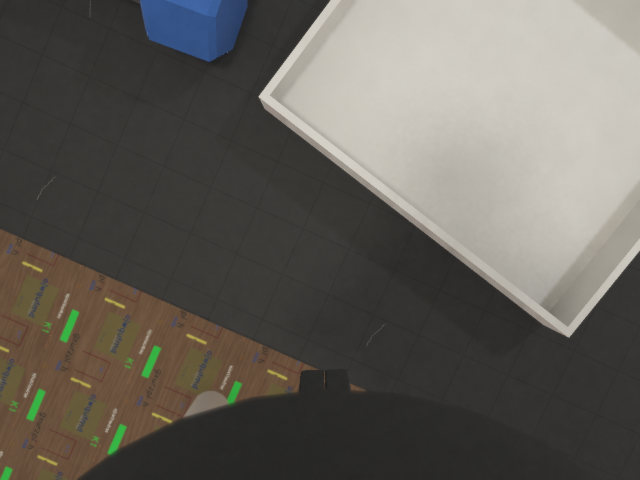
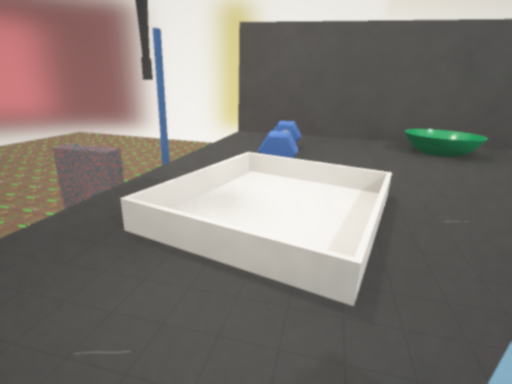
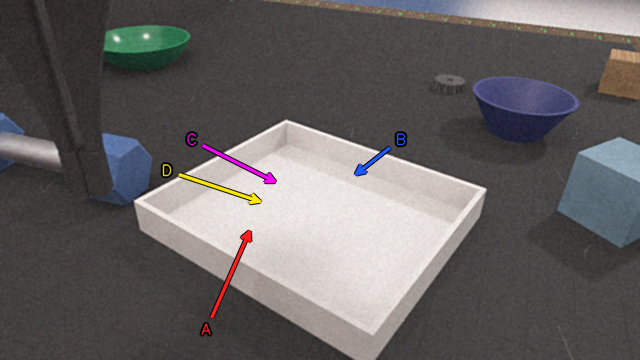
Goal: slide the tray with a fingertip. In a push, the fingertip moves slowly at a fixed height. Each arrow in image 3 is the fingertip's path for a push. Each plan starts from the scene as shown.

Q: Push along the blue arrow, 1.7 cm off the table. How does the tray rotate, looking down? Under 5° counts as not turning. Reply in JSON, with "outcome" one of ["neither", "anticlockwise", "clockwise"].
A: {"outcome": "neither"}

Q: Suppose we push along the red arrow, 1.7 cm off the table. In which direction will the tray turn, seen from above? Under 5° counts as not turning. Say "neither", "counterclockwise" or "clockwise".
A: clockwise
